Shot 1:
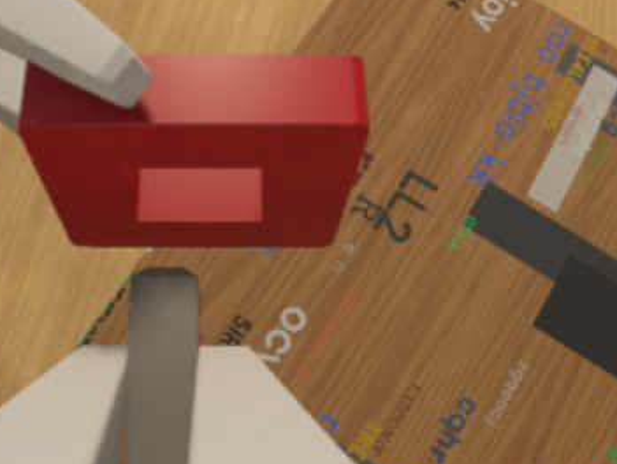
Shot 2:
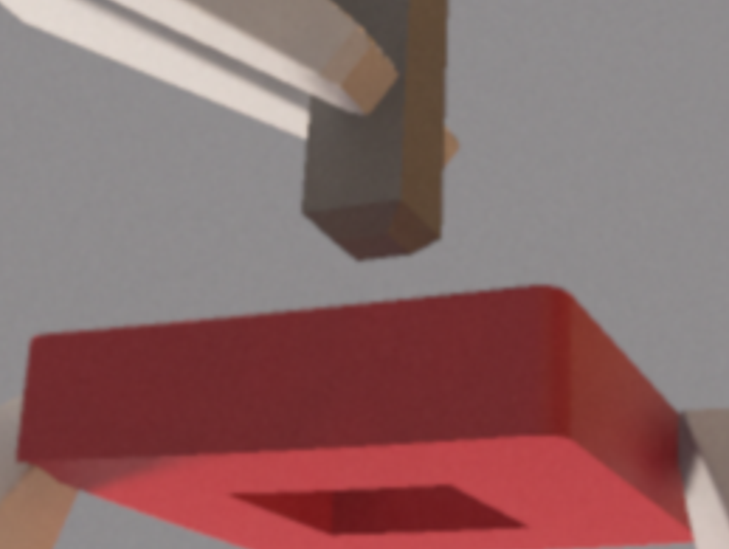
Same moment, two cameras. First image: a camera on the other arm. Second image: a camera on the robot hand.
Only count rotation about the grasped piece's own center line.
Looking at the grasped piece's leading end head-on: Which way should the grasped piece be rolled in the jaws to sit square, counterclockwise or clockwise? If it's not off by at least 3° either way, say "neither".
Counterclockwise
